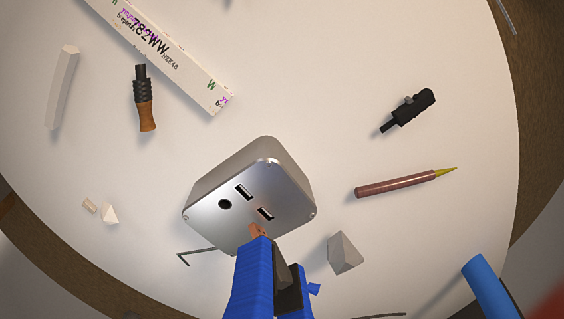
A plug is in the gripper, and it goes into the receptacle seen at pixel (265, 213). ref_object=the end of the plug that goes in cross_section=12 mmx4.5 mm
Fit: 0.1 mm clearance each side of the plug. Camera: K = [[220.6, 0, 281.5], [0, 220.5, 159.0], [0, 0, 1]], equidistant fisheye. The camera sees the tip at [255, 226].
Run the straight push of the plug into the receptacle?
Not yet. Tilt the plug's tail end 20 deg to the left and 8 deg toward the viewer, pivoting on its tip. Shift the plug 6.0 mm to the right and 6.9 mm toward the viewer. Then slide it straight in.
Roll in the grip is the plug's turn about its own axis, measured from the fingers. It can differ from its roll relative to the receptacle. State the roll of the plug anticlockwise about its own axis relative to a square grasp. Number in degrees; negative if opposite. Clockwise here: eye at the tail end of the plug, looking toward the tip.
2
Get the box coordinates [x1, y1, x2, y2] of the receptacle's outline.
[256, 206, 274, 221]
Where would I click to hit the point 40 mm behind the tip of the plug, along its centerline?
[281, 283]
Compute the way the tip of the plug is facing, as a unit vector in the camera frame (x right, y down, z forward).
[-0.39, -0.57, 0.72]
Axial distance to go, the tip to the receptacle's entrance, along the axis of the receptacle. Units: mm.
4.4 mm
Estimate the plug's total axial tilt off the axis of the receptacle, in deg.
22 deg
